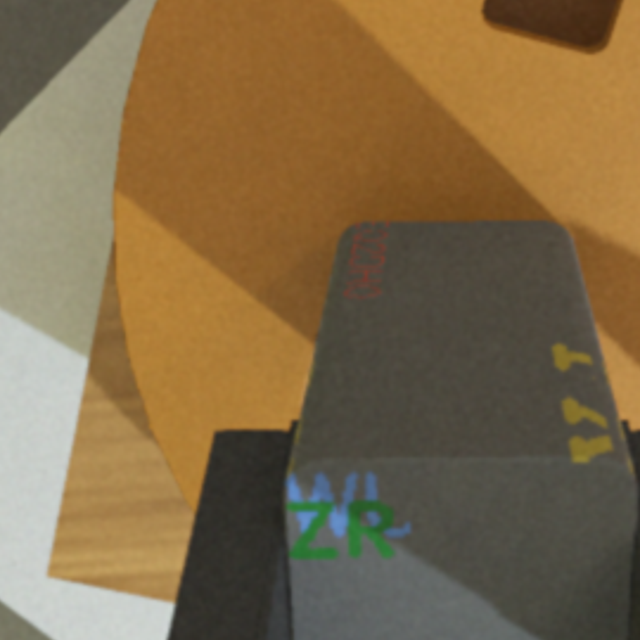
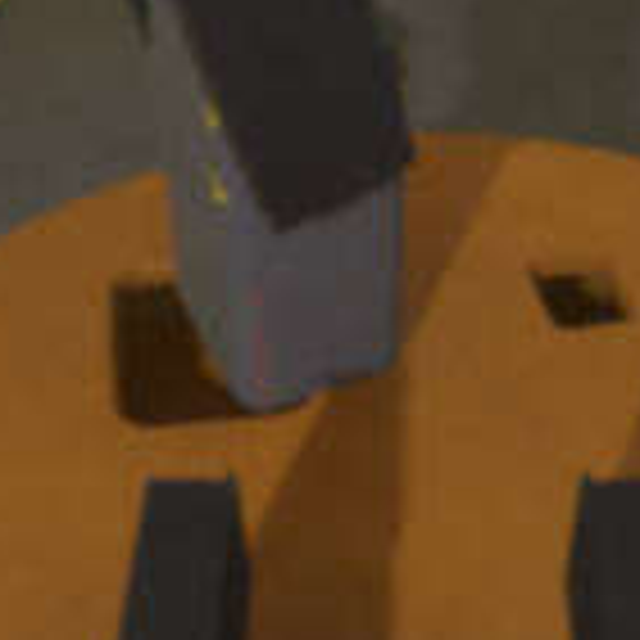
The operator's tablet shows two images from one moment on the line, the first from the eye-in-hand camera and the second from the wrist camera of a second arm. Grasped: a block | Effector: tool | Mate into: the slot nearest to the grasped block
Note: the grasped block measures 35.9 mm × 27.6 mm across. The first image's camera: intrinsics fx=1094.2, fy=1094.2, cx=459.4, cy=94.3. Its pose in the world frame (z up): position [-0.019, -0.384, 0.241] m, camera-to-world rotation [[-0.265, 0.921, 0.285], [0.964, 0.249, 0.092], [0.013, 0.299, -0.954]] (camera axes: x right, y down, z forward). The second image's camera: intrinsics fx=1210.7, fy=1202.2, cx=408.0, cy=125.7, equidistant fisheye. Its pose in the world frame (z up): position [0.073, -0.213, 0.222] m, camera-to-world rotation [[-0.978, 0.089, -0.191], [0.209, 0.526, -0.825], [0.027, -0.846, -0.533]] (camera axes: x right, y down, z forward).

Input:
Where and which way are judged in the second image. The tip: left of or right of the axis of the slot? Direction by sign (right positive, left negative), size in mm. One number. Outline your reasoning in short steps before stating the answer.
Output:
Tip at (284, 321), slot at (207, 333)
Gap along the axis ≈ 0.1 mm
Pushed straight in, it lands at (284, 322)
Its miss has a component of 78.1 px right
Scale that way ≈ 6.12 px/mm
Offset = 78.1 / 6.12 = 12.8 mm
=> 12.8
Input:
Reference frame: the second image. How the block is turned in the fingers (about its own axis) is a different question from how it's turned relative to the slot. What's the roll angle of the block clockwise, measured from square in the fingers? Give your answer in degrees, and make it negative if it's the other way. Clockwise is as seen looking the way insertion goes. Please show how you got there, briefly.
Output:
Across its tip, its midline runs from (205, 345) to (360, 298)
Square in the fingers, that would run from (205, 345) to (360, 298)
So it's rolled about 0°
=> 0
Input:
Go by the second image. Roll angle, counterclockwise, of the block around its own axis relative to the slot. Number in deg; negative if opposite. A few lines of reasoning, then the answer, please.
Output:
Across its tip, its midline runs from (205, 345) to (360, 298)
Matched to the slot, that would run from (200, 330) to (367, 312)
So it's rolled about 15° counterclockwise
=> 15
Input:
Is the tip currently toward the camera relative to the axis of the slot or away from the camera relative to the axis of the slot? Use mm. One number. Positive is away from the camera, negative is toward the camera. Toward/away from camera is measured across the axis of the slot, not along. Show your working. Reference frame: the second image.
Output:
The second image: tip at (284, 321), slot at (207, 333)
The first image: tip at (455, 302), slot at (439, 373)
Let g be the gap along the axis, d the offset away from the second image's camera, and s the offset to the right in the second image
s ≈ 12.8 mm
In the second image it looks 0.8 mm out along the axis: 0.75 g + 0.67 d - 0.03 s = 0.8
In the first image it looks 2.4 mm across the axis (right is positive): -0.95 d + 0.31 s = 2.4
Solving: g = 0.1 mm, d = 1.7 mm
=> 1.7
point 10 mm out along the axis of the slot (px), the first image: (438, 410)
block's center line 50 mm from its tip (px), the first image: (459, 519)
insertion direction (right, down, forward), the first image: [-0.01, -0.30, 0.95]
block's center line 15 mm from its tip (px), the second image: (281, 250)
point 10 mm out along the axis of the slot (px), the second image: (202, 287)
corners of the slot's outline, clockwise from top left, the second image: (114, 270), (282, 253), (315, 405), (119, 426)
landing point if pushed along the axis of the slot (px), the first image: (455, 302)
